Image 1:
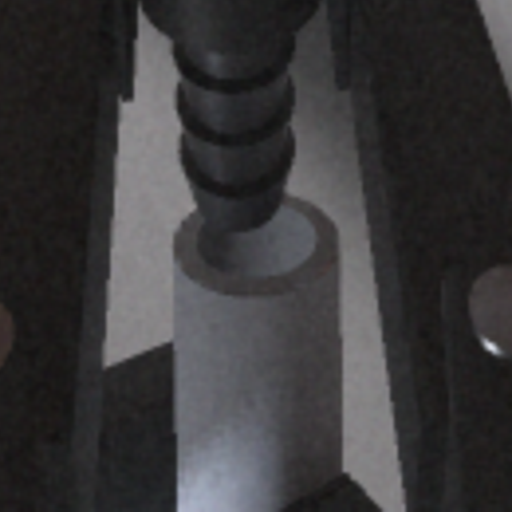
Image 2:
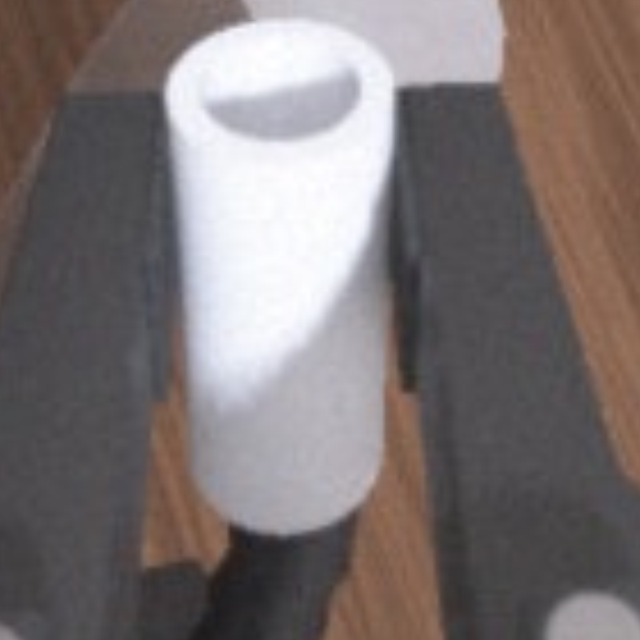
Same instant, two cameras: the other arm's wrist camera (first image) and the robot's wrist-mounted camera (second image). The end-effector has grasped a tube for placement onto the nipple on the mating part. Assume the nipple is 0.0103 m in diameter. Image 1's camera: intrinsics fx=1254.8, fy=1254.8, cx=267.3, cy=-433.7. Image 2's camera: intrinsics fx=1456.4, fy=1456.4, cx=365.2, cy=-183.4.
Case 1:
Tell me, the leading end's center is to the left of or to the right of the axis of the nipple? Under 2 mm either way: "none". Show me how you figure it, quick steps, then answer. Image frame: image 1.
Leading end at (256, 238), nipple at (238, 191)
Gap along the axis ≈ 2.8 mm
Pushed straight on, it lands at (255, 217)
Its miss has a component of 16.2 px right
Scale that way ≈ 11.3 px/mm
Offset = 16.2 / 11.3 = 1.4 mm
Answer: none

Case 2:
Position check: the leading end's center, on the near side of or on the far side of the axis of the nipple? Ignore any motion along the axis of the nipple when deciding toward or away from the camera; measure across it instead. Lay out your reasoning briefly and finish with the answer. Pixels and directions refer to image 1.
Image 1: leading end at (256, 238), nipple at (238, 191)
Image 2: leading end at (286, 448), nipple at (312, 483)
Let g be the gap along the axis, d the offset away from image 1's camera, and s the offset to the right in image 1
s ≈ 1.4 mm
In image 1 it looks 3.8 mm out along the axis: 0.6 g - 0.8 d + 0.01 s = 3.8
In image 2 it looks 1.5 mm out along the axis: 0.79 g + 0.47 d + 0.4 s = 1.5
Solving: g = 2.8 mm, d = -2.7 mm
Answer: Near side

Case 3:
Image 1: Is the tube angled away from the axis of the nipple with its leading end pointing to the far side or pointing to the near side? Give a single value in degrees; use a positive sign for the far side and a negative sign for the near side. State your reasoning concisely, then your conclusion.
Leading end at (256, 238)
20 mm back along its center line: (259, 448)
If it were straight, that would be at (259, 374)
The difference has a component of 82.9 px to the near side
At about 11.31 px/mm, that's 82.9 / 11.31 = 7.3 mm
Its back end leans asin(7.3 / 20) = 21° that way, so its leading end points to the far side
Answer: 21

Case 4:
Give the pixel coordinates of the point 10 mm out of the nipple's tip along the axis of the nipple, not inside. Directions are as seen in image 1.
(241, 262)

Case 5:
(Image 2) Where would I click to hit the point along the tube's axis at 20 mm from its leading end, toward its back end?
(283, 258)

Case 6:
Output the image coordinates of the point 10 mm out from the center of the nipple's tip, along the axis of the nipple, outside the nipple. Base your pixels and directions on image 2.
(351, 378)

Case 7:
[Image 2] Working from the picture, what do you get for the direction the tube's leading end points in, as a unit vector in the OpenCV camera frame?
[-0.02, 0.88, 0.48]

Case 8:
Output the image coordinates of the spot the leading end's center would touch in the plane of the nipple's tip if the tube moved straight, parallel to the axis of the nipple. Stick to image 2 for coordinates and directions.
(275, 477)
